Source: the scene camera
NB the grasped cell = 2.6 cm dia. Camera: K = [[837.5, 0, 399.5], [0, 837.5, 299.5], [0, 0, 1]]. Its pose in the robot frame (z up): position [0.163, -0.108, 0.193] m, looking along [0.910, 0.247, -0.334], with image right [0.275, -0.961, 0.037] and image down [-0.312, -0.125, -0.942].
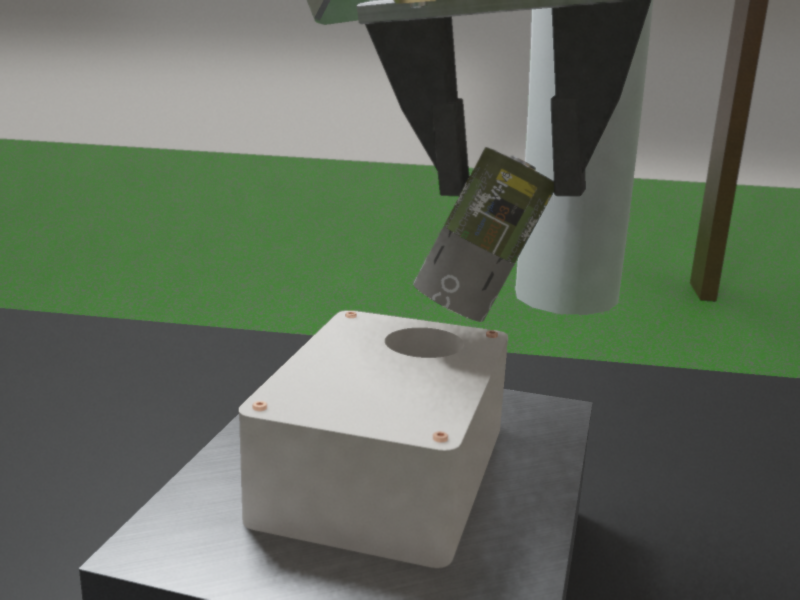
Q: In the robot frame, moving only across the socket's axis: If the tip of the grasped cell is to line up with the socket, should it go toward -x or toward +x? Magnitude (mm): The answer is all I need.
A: 1 mm +x

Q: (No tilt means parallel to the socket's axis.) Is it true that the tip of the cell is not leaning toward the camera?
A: No

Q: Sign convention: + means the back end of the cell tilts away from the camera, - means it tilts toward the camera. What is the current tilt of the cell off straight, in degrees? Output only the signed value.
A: +10

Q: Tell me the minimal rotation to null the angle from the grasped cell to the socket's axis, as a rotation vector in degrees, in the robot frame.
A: [-22, -15, 0]

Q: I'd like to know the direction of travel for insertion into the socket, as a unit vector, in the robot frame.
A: [0.00, 0.00, -1.00]

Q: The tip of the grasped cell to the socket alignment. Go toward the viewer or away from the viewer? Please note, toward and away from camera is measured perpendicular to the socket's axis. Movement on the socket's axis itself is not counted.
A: Away

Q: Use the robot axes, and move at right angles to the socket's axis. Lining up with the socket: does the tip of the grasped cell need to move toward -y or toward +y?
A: +y

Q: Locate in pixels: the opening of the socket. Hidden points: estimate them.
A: (424,342)

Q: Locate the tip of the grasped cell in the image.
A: (447,303)

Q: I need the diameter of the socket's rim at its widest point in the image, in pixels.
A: 79

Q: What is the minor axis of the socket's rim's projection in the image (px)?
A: 30

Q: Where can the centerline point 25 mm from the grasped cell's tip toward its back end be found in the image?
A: (484,235)

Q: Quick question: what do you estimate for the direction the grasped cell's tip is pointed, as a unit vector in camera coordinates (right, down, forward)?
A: [-0.46, 0.87, 0.16]

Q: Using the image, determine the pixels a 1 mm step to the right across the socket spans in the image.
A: 3.0

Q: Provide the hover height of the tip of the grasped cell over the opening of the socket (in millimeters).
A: 15

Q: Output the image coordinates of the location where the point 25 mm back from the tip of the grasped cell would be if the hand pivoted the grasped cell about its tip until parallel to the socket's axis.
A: (452,228)

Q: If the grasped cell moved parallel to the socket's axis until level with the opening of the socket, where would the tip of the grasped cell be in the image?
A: (445,346)
